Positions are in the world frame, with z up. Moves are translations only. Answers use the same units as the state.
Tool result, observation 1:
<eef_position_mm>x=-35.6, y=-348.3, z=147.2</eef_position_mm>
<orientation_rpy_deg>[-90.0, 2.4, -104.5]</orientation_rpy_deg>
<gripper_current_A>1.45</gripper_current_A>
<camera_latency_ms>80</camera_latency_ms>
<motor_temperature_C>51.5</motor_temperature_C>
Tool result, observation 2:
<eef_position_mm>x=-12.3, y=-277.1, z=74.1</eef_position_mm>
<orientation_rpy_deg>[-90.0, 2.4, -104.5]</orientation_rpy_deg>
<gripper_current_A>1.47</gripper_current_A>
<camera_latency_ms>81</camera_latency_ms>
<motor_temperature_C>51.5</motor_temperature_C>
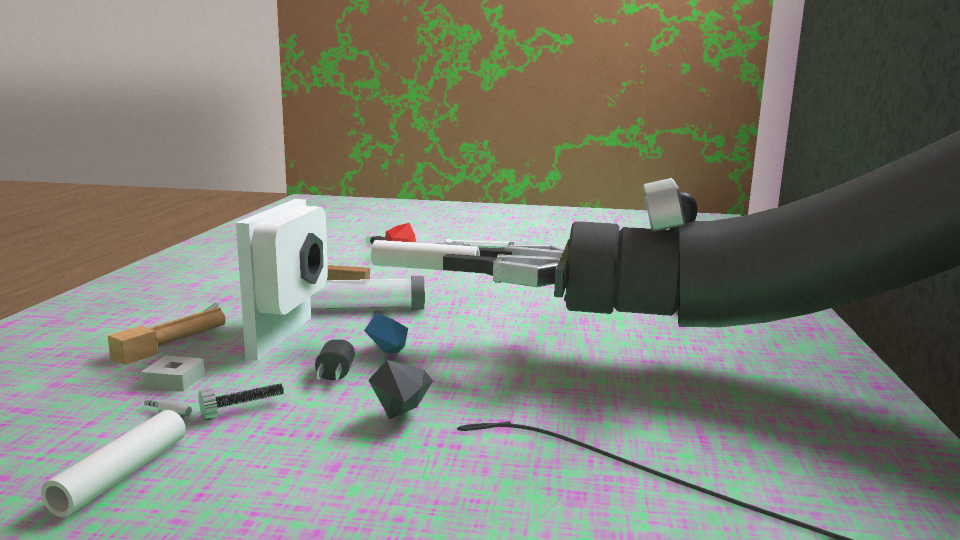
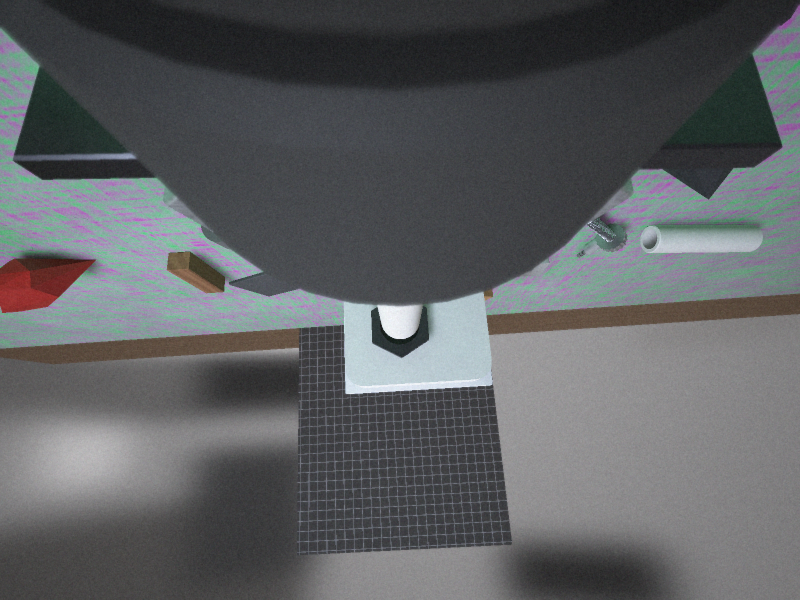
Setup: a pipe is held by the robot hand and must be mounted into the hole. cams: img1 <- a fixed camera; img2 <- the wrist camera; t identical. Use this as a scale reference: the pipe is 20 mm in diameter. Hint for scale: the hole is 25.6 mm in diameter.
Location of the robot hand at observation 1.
x=-35.6, y=-348.3, z=147.2
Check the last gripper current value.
1.47 A
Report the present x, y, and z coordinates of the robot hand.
x=-12.3, y=-277.1, z=74.1
